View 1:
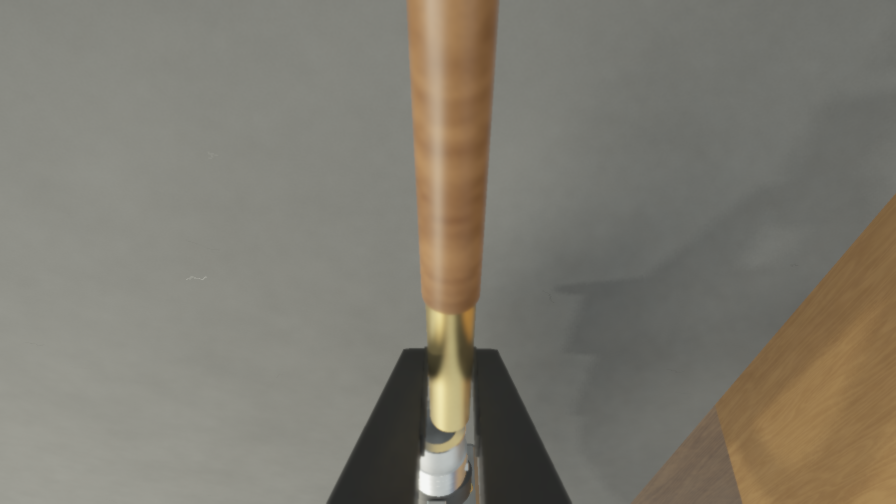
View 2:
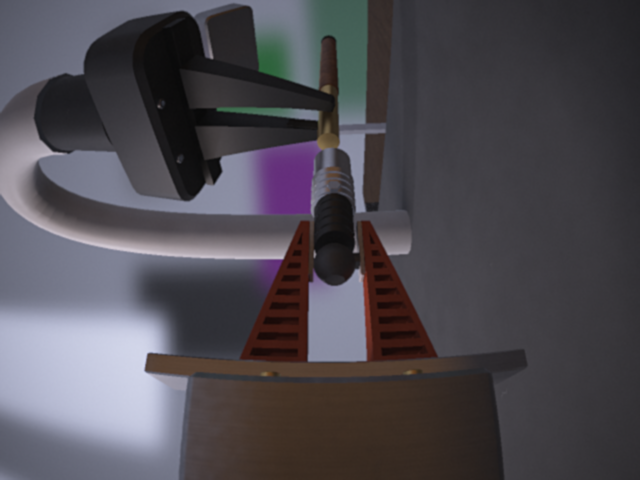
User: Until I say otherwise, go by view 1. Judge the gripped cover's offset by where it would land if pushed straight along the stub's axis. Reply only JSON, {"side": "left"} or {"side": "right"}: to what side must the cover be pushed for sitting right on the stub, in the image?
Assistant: {"side": "right"}
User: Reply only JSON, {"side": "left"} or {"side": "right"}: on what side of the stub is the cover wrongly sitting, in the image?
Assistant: {"side": "left"}
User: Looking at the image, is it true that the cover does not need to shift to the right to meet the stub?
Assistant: No
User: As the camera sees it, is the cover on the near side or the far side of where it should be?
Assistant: the far side
